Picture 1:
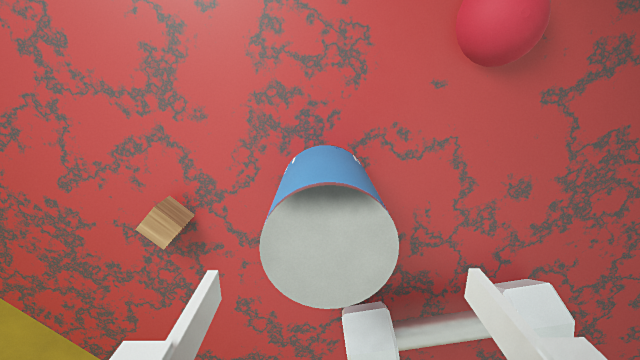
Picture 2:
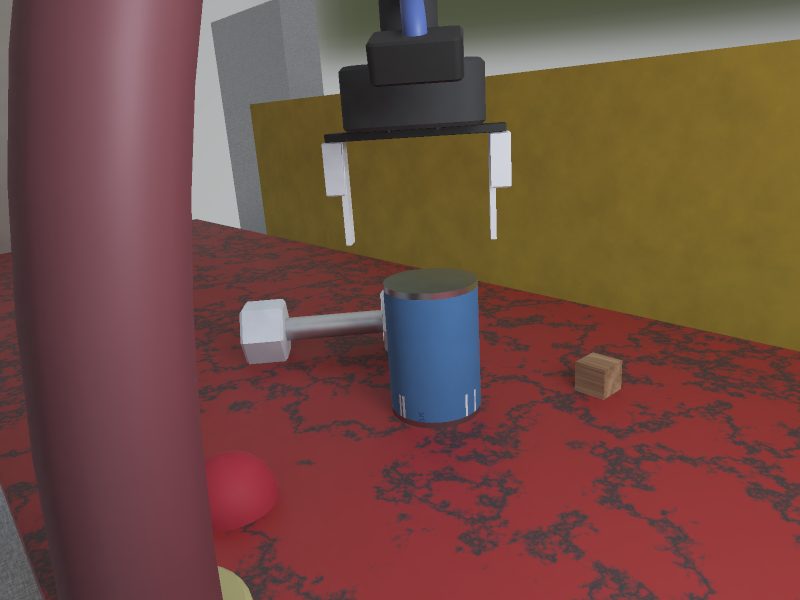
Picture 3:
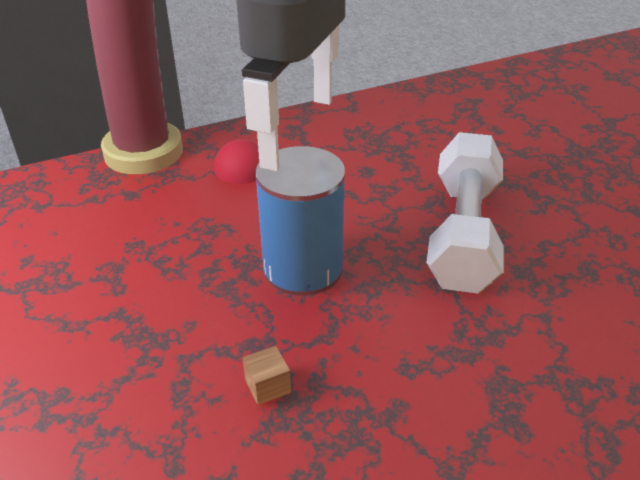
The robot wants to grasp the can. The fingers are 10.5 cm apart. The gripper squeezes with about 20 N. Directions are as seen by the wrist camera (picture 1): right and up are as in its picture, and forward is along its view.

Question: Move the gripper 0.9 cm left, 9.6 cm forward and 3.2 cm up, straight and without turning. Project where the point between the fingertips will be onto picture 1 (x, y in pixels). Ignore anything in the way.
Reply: (320, 196)

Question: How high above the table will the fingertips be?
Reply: 4.1 cm

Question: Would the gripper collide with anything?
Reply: No

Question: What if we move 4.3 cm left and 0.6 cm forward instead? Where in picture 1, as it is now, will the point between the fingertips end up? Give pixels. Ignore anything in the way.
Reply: (245, 278)

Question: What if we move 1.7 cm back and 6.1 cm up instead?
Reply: (346, 133)

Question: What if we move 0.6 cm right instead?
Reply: (357, 283)
